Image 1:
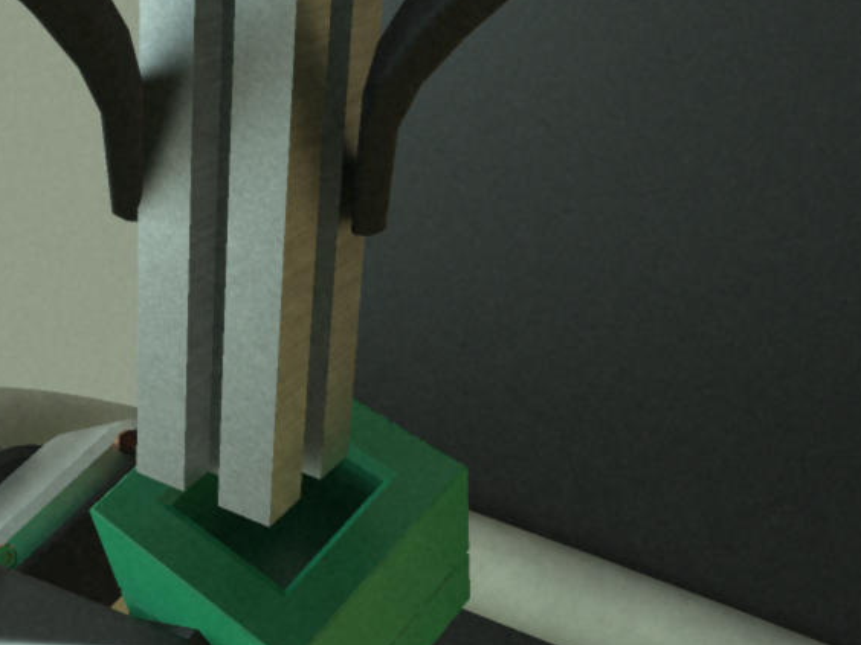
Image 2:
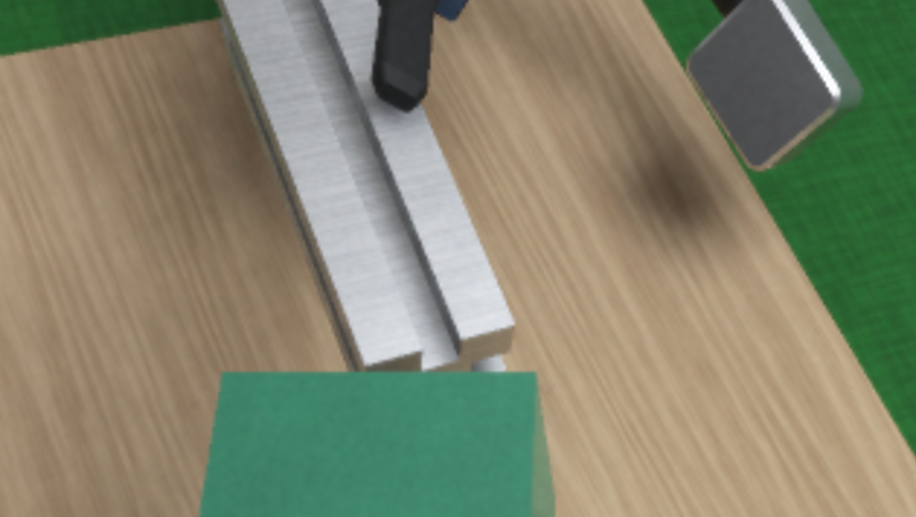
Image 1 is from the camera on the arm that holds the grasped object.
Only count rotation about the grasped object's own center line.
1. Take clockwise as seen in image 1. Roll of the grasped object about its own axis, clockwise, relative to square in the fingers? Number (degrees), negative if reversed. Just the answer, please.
28
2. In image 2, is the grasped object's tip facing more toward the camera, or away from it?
toward
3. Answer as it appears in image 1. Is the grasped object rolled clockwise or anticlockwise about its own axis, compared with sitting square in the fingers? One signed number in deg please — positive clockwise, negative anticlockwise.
28
